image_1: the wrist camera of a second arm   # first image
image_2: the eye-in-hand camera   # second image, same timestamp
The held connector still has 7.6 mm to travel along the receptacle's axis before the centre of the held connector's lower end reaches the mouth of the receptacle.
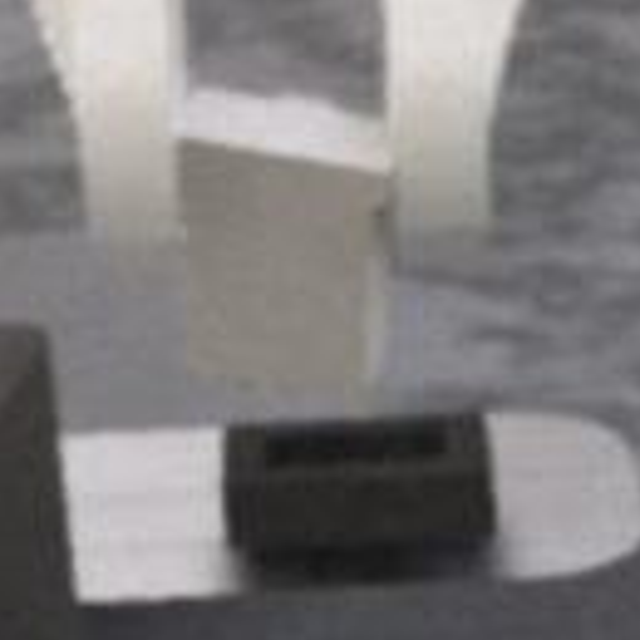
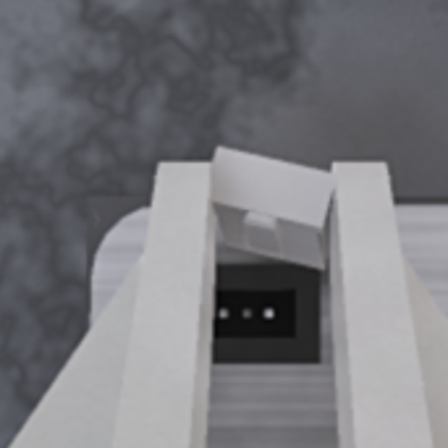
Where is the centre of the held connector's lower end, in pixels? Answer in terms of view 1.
(284, 367)

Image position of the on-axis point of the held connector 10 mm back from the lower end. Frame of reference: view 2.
(273, 203)

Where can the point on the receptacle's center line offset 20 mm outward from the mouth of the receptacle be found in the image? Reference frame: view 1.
(336, 109)

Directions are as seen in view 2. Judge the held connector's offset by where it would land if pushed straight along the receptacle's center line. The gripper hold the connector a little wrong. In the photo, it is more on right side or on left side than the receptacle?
Right side

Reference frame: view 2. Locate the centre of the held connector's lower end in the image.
(281, 236)

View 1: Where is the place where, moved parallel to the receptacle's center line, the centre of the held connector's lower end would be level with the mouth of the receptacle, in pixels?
(292, 495)

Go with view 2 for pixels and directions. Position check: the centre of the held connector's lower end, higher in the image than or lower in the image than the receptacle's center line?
higher

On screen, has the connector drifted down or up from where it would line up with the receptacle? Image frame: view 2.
Up

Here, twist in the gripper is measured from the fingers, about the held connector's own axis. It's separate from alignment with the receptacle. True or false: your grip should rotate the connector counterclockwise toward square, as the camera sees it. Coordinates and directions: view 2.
True

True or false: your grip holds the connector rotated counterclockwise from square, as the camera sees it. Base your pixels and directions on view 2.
False

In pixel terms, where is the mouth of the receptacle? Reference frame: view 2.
(246, 313)

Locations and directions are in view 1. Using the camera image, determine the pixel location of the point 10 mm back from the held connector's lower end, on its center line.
(288, 207)

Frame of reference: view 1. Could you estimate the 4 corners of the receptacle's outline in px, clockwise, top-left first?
(266, 437), (443, 428), (447, 458), (265, 467)

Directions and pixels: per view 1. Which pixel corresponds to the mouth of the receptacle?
(356, 447)

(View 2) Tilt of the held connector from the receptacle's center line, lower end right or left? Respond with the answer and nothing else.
right

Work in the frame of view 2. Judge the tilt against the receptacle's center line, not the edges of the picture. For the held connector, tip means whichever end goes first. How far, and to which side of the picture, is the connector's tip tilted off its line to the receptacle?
5° to the right

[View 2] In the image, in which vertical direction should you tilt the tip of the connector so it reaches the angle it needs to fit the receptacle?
Up

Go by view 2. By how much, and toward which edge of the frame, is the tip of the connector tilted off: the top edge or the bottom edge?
14° toward the bottom edge

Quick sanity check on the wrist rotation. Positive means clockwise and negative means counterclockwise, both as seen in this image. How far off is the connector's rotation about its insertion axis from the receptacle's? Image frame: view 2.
15°

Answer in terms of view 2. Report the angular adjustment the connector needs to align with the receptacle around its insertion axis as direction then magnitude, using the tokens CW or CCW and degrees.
CCW 15

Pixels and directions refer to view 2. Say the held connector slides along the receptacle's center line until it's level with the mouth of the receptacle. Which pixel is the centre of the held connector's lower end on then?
(281, 242)

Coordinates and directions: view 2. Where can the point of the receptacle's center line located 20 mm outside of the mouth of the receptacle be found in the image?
(242, 305)

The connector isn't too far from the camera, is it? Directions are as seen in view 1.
No, it isn't.

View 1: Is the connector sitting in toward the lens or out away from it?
in

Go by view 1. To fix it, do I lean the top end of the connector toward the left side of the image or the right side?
Left side

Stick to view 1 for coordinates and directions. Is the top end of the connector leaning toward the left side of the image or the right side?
Right side
